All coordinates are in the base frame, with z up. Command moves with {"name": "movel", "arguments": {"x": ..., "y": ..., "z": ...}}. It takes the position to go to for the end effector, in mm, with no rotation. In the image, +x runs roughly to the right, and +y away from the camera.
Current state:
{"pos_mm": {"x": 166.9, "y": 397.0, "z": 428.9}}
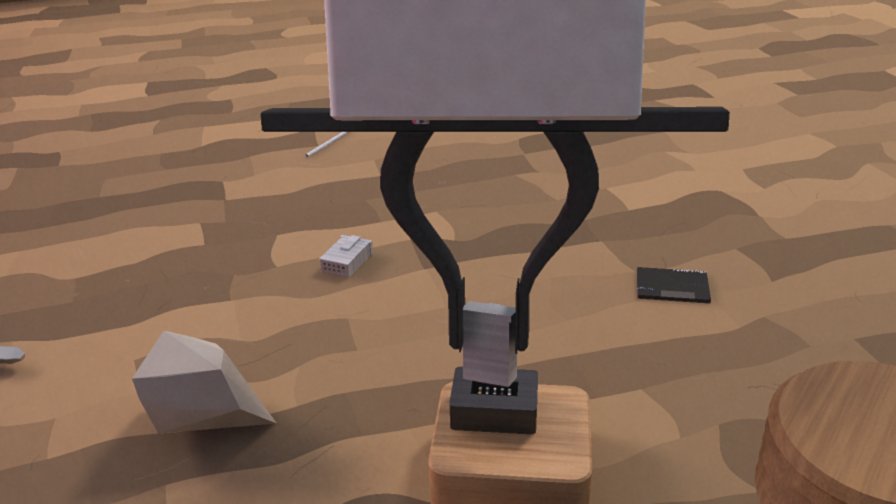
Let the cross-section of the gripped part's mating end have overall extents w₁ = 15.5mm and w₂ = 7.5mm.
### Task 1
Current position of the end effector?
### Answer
{"x": 166.9, "y": 397.0, "z": 428.9}
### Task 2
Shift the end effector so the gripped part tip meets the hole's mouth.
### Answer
{"name": "movel", "arguments": {"x": 167.6, "y": 408.2, "z": 416.0}}
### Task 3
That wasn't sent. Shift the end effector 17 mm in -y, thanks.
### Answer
{"name": "movel", "arguments": {"x": 166.9, "y": 380.0, "z": 428.9}}
